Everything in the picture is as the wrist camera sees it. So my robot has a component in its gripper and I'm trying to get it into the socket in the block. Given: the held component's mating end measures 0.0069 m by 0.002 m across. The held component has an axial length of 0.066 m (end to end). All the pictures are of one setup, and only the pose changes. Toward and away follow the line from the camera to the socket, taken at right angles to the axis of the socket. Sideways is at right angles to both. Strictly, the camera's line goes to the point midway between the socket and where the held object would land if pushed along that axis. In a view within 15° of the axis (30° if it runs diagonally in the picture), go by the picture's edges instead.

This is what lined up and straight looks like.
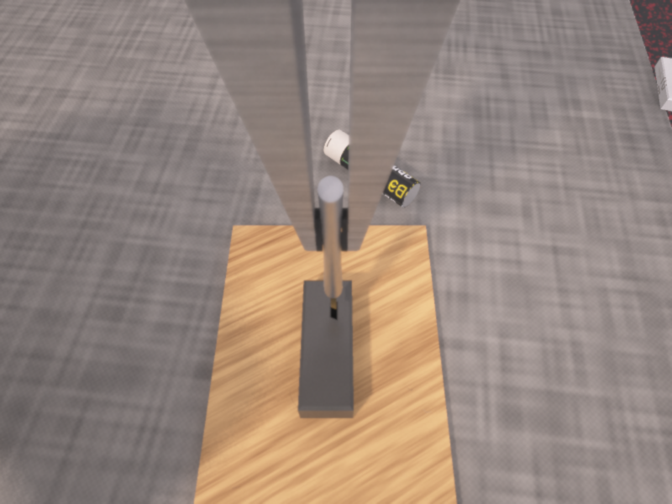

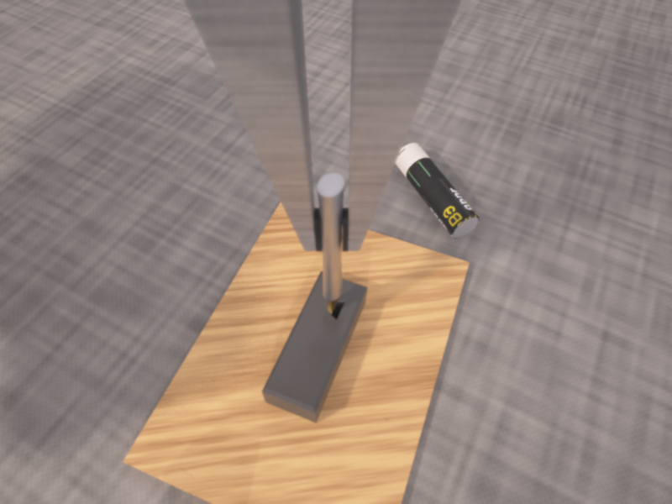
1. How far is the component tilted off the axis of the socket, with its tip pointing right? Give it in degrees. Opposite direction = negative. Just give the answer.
1
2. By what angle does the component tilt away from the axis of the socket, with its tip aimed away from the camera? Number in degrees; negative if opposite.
1
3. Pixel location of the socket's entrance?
[337, 309]
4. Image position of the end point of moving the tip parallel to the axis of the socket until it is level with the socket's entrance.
[332, 305]
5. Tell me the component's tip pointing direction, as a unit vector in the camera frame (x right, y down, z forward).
[-0.01, 0.56, 0.83]
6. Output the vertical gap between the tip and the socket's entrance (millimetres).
0

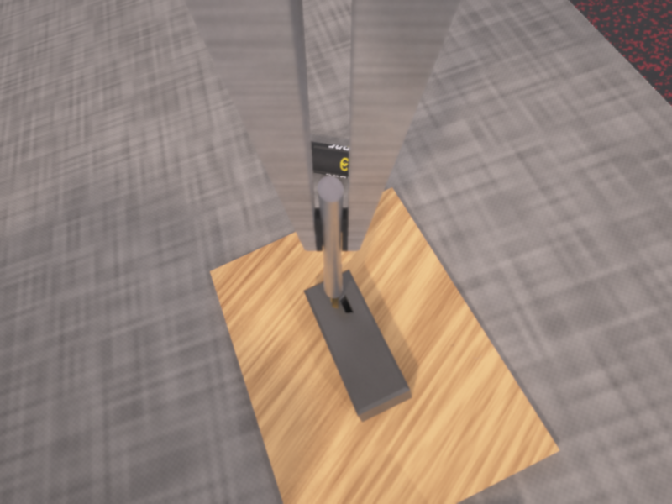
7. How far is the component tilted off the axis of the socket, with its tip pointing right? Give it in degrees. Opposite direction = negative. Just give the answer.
-10
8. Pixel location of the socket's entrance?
[345, 304]
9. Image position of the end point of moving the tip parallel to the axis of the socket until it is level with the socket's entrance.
[333, 301]
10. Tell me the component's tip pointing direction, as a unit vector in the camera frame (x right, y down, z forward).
[0.00, 0.52, 0.85]
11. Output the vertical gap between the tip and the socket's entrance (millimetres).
0

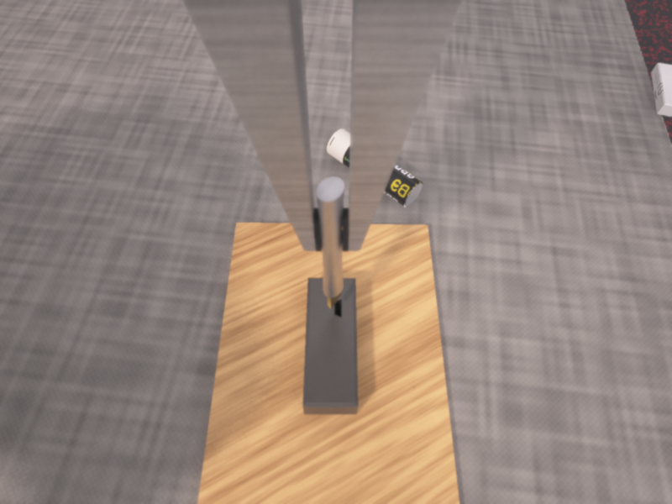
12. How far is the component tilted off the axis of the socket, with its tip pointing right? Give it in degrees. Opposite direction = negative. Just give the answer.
1
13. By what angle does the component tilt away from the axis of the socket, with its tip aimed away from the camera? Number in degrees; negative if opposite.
0
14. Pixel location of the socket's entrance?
[338, 307]
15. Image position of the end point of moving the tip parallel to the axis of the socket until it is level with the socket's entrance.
[333, 311]
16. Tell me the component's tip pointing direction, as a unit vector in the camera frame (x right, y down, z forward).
[0.00, 0.52, 0.85]
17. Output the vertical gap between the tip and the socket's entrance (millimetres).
9

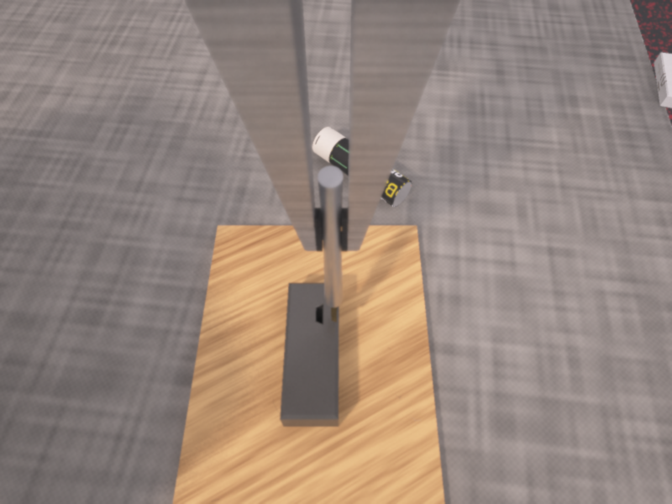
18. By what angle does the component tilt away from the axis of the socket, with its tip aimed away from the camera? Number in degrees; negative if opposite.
-9
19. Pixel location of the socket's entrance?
[319, 313]
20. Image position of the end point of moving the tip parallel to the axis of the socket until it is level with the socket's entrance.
[334, 317]
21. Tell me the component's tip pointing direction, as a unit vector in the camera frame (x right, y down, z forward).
[0.00, 0.64, 0.76]
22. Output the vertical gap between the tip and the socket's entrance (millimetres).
3

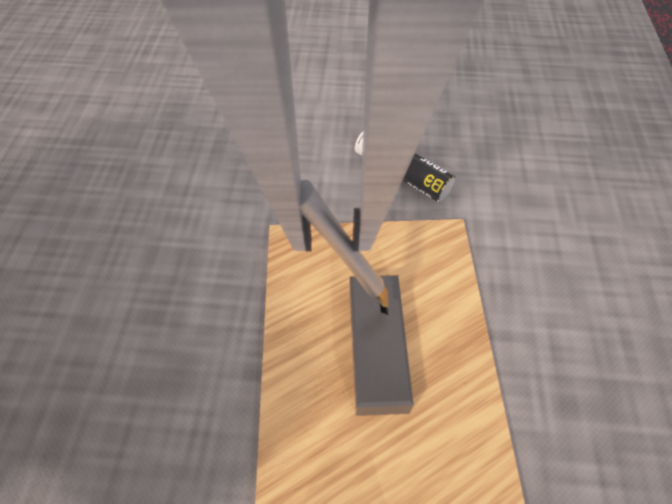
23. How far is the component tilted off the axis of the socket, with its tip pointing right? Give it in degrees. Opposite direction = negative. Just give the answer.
23
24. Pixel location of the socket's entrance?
[383, 305]
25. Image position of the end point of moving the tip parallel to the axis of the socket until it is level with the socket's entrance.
[383, 309]
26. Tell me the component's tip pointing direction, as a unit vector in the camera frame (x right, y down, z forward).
[0.40, 0.50, 0.77]
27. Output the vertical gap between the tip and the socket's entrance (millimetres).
8

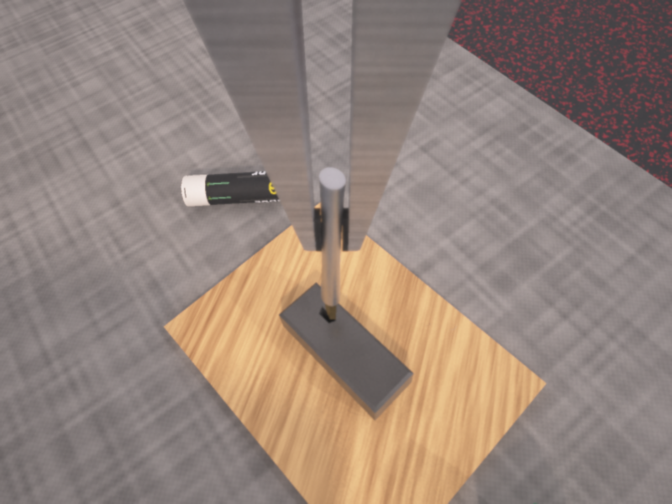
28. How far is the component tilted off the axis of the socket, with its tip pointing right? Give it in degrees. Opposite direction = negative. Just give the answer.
-6
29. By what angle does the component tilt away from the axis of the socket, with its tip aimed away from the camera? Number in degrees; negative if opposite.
-7
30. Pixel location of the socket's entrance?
[326, 315]
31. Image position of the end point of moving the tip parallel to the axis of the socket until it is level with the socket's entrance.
[331, 317]
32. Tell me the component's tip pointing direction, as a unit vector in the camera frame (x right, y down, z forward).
[-0.03, 0.63, 0.78]
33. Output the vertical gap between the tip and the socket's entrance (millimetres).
5

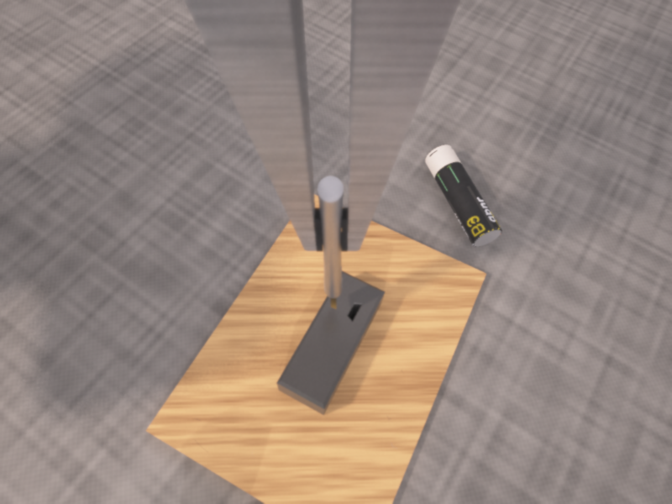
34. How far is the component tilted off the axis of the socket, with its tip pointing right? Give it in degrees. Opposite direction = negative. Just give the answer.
3
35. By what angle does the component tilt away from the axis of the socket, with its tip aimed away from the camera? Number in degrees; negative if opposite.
-2
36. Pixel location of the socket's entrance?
[354, 310]
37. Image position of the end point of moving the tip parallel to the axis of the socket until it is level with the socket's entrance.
[332, 309]
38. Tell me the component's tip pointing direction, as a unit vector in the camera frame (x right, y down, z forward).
[0.00, 0.52, 0.85]
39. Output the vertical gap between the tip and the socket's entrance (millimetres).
8
